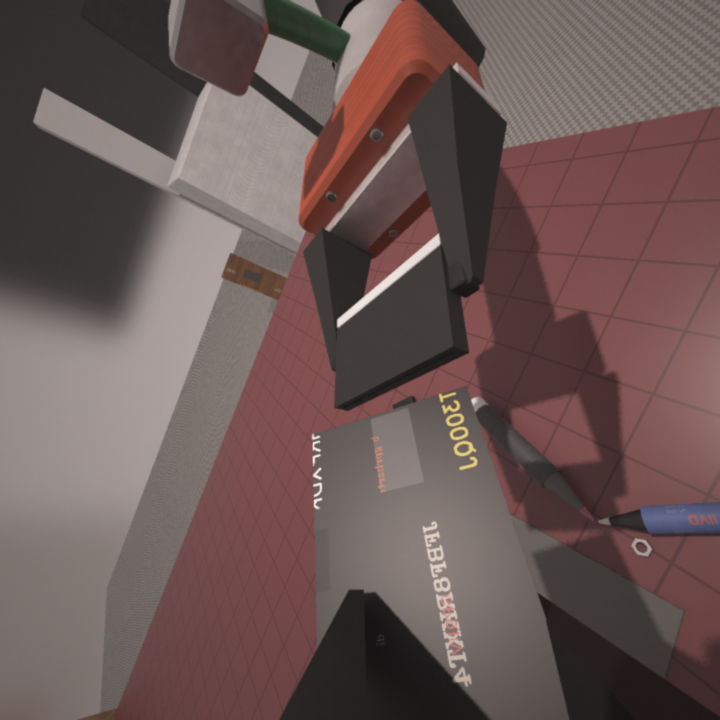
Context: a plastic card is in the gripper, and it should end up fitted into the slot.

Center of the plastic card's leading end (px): (385, 411)
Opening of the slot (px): (390, 385)
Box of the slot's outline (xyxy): [344, 353, 453, 407]
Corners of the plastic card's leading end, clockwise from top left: (316, 433), (461, 386), (462, 388), (317, 434)
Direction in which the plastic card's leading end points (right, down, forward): [-0.11, -0.78, 0.61]
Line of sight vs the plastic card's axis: 61°
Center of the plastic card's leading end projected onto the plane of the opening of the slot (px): (384, 390)
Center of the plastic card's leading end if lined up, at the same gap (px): (390, 407)

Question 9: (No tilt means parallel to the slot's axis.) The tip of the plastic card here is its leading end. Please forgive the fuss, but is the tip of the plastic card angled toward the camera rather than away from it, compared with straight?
No

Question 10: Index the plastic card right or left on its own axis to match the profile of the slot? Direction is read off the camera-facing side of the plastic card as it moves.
Left

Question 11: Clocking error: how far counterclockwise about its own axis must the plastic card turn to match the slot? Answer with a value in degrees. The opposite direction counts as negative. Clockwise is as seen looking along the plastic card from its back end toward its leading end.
31

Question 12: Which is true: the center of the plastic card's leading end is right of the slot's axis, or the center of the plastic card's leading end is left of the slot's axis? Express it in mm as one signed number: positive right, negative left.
-2

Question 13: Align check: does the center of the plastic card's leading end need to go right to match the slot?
Yes

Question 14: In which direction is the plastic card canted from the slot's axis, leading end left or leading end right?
Left

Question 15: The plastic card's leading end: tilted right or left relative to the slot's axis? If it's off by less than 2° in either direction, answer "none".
Left

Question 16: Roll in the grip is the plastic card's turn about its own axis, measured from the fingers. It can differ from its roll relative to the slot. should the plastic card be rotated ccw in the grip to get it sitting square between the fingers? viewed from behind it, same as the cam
no

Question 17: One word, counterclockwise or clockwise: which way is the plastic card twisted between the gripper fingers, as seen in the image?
counterclockwise

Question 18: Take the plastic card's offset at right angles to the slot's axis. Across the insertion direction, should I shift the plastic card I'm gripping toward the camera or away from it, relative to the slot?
I should shift it toward the camera.

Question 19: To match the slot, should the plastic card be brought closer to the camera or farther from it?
Closer
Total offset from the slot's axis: 5 mm
